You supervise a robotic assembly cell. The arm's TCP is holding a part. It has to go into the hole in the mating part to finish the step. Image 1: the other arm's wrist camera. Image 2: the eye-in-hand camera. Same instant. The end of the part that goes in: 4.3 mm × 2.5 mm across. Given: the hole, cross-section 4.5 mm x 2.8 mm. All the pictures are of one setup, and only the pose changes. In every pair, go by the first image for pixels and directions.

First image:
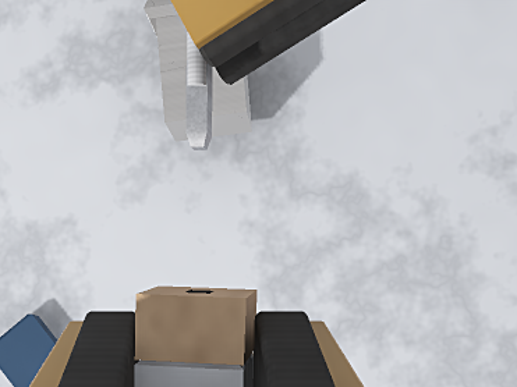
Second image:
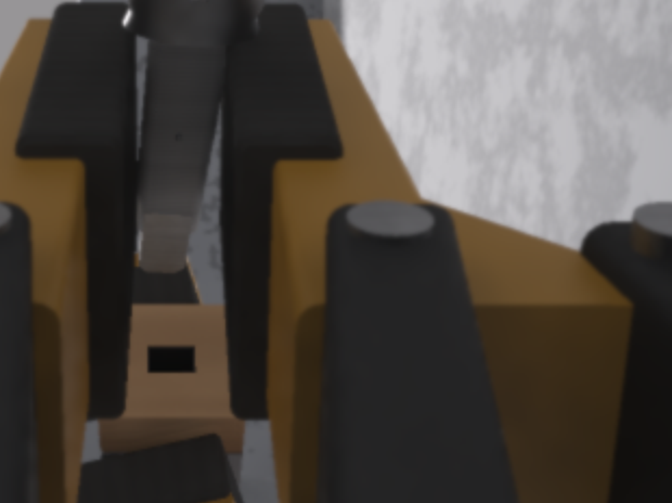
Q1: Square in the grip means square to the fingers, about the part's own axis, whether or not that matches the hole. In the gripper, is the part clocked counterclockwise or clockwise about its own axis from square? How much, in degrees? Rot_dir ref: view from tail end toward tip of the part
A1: 0 degrees
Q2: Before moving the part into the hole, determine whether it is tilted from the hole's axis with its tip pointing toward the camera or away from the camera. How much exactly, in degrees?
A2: 5 degrees toward
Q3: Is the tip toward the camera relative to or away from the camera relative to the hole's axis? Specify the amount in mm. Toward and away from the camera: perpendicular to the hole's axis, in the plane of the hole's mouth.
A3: 1.0 mm toward
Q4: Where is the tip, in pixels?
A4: [198, 148]
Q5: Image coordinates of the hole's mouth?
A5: [199, 291]
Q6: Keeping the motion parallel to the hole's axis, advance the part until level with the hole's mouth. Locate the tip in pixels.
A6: [194, 292]

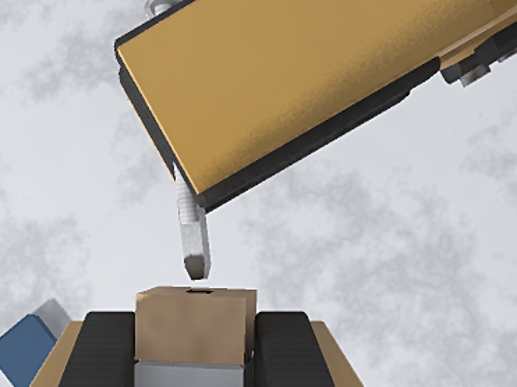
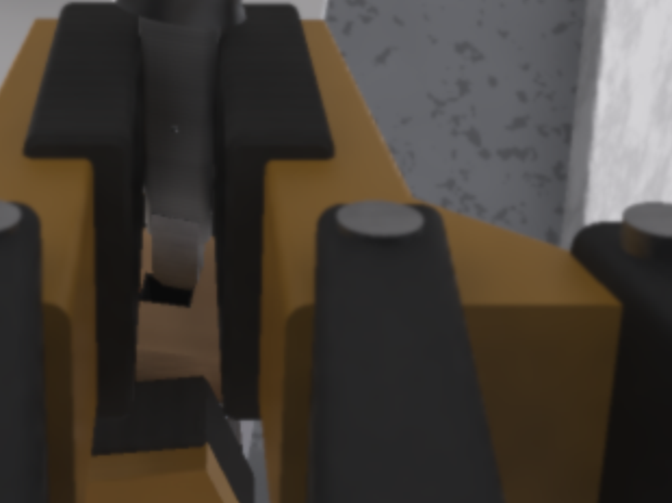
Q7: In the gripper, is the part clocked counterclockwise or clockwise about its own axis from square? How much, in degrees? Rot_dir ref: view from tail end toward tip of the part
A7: 14 degrees clockwise
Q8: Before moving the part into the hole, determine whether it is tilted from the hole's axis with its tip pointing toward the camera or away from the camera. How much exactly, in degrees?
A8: 4 degrees toward
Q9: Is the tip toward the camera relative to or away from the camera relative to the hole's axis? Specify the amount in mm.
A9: 1.1 mm away
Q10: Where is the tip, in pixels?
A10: [199, 279]
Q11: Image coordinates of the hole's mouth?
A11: [199, 291]
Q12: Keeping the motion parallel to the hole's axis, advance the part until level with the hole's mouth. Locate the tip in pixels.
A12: [199, 290]

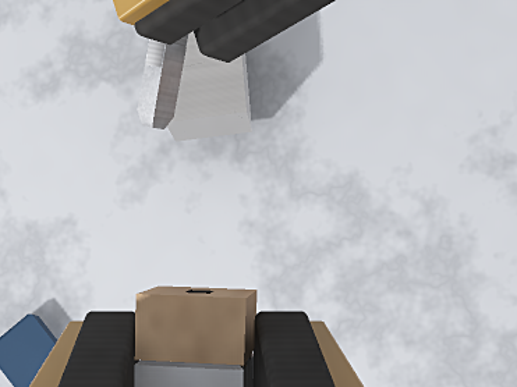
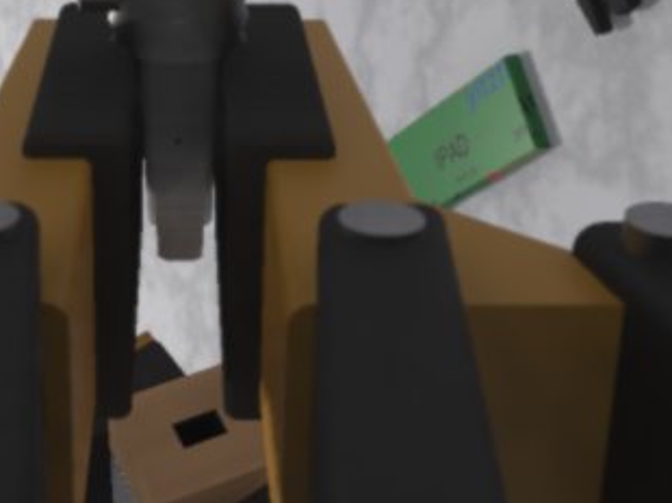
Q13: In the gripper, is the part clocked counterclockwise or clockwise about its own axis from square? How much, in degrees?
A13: 0 degrees
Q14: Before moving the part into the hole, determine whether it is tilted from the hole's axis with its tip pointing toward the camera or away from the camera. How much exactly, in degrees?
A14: 7 degrees away
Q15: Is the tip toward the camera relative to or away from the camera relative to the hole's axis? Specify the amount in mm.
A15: 1.7 mm away
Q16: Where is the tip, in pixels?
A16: [153, 127]
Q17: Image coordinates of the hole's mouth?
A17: [199, 291]
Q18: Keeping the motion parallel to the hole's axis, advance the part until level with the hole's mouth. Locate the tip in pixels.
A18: [150, 289]
